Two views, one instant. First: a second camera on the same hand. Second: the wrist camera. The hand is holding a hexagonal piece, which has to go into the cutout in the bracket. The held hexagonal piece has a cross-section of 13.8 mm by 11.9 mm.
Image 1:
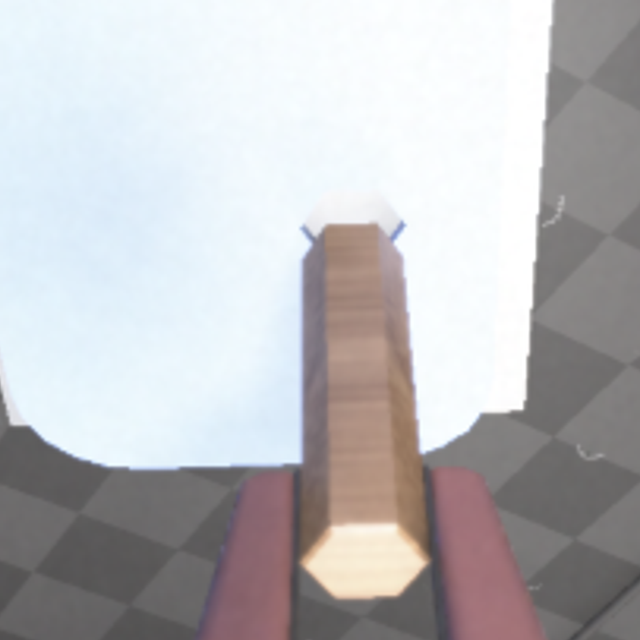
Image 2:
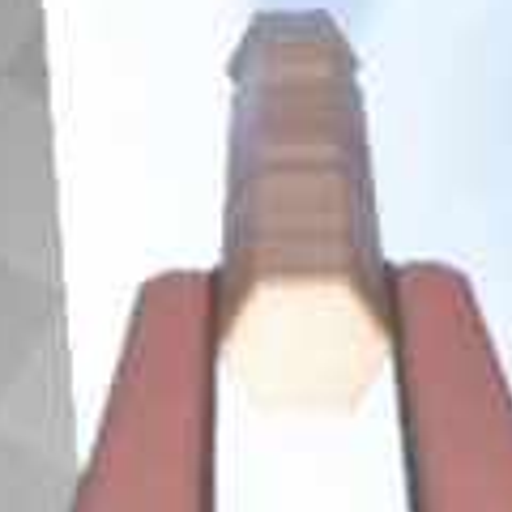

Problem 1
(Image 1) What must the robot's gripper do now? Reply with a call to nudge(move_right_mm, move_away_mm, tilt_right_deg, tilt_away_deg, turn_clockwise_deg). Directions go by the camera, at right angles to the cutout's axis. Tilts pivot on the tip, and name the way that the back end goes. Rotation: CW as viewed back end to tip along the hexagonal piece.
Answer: nudge(0.2, 0.1, 0, 0, 0)
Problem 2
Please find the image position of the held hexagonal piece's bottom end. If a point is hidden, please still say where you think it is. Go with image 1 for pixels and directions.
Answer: x=352, y=255
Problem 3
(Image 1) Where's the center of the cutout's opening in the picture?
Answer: x=353, y=227
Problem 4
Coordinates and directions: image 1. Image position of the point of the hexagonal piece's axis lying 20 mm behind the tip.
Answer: x=357, y=363
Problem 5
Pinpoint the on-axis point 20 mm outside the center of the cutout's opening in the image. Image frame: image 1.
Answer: x=357, y=329
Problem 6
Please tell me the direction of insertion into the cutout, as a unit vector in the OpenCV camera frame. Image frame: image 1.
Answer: [0.01, -0.60, 0.80]
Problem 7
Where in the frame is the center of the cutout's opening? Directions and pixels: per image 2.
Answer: x=292, y=67
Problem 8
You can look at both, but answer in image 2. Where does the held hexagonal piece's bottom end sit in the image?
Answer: x=296, y=91
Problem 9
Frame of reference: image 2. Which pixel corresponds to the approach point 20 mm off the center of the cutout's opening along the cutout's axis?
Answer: x=295, y=149
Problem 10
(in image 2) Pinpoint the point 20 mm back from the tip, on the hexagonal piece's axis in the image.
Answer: x=298, y=179
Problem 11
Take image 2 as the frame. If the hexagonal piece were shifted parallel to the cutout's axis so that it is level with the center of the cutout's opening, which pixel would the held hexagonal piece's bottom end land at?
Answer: x=295, y=68
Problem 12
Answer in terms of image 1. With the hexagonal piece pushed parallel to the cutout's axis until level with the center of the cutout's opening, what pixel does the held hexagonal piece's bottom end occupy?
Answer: x=351, y=226
